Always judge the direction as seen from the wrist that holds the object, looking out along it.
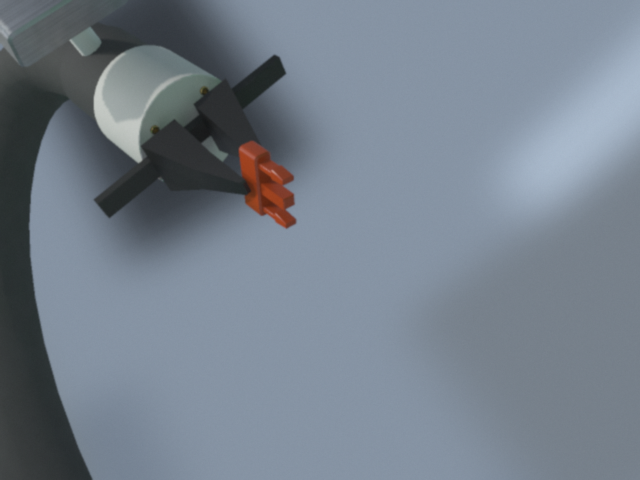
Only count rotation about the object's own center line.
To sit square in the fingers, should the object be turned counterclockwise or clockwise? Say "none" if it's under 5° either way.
clockwise
